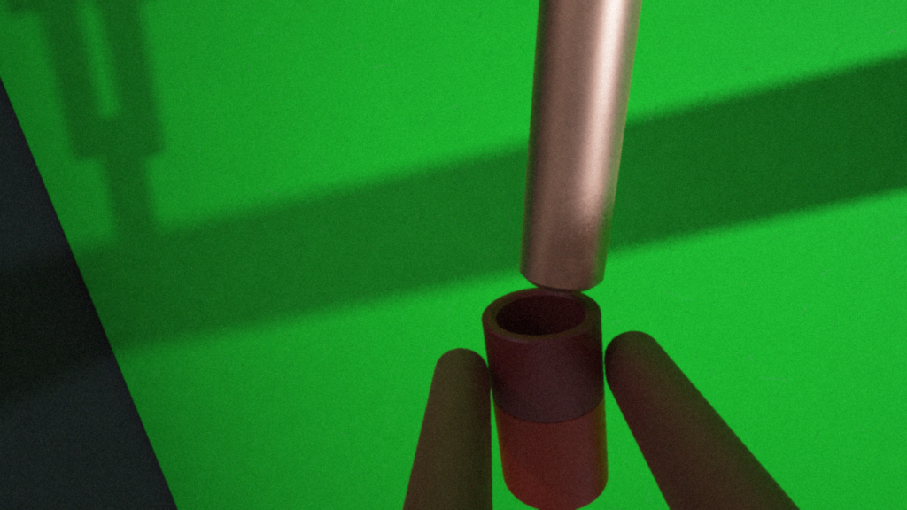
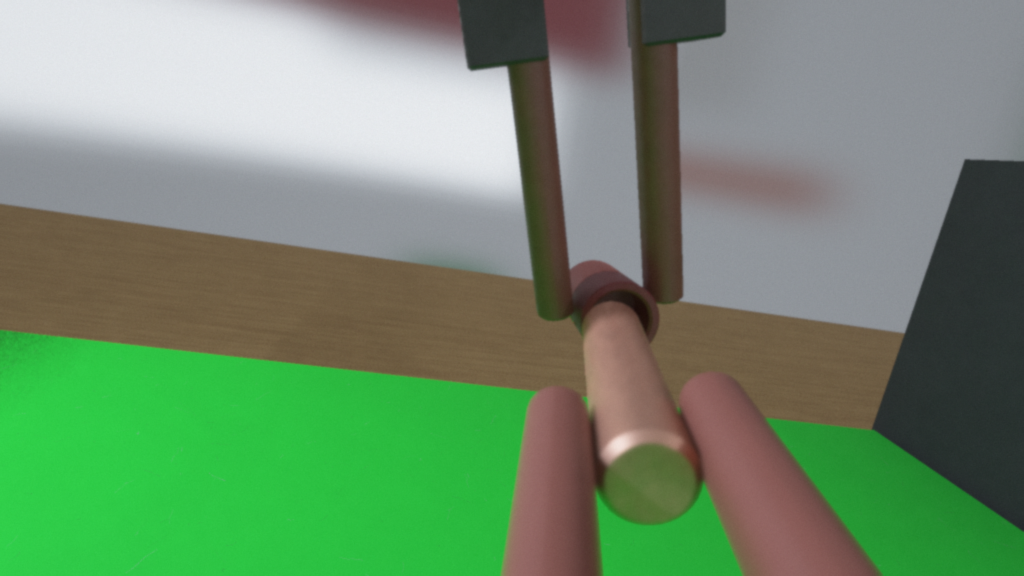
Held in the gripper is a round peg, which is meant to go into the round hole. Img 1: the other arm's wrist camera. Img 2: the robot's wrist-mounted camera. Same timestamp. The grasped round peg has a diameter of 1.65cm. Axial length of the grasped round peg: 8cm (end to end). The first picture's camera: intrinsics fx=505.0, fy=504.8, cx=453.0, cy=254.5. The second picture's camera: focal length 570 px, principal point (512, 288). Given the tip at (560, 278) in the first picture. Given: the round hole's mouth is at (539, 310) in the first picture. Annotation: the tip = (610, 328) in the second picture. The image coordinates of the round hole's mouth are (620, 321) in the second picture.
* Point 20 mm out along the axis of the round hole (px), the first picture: (531, 218)
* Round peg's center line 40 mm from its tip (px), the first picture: (582, 64)
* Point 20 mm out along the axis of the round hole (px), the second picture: (639, 340)
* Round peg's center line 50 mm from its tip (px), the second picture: (629, 400)
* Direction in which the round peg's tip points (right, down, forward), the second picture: [0.09, -0.23, 0.97]
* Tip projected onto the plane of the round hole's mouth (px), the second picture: (605, 321)
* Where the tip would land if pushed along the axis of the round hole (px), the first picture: (562, 309)
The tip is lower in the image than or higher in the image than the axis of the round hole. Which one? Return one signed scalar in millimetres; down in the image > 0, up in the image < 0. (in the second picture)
0.1
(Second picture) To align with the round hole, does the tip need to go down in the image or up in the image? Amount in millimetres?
Up, 0.1 mm
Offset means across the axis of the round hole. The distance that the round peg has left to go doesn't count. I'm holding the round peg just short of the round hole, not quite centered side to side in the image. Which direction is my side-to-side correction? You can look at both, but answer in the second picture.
Rightward.
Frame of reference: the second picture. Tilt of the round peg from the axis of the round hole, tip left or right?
Right
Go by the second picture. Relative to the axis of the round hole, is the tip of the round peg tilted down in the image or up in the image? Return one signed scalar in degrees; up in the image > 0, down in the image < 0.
1
